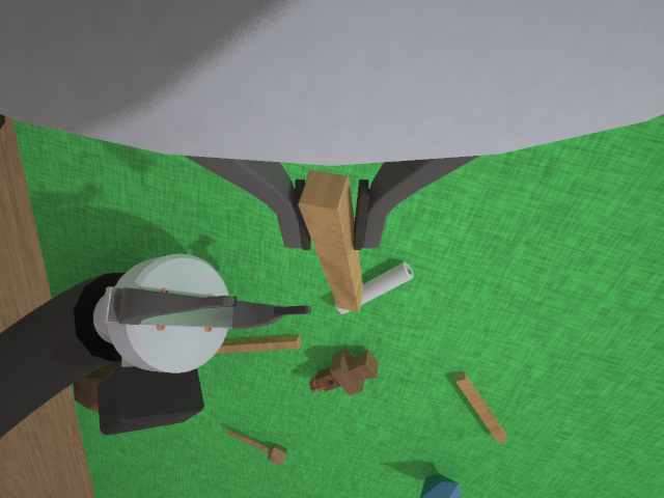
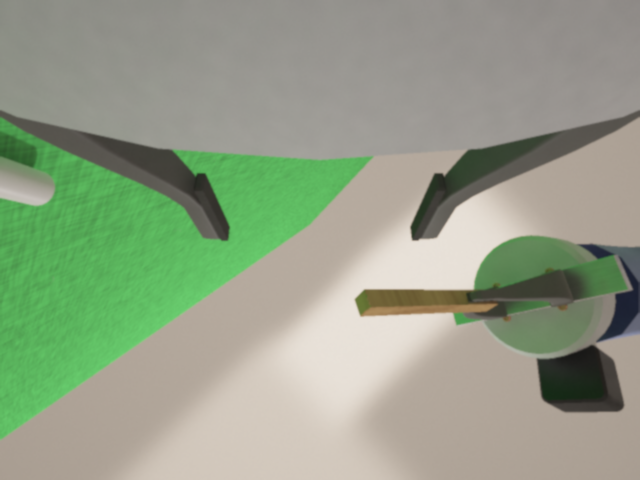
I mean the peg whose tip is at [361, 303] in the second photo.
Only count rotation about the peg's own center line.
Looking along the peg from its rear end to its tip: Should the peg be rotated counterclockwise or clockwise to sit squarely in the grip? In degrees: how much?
counterclockwise, 15.4°
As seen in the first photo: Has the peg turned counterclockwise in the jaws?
no
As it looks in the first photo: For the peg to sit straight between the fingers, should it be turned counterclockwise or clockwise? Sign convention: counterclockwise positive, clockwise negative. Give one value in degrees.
15.4
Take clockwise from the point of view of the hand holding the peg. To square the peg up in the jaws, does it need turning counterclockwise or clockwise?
counterclockwise
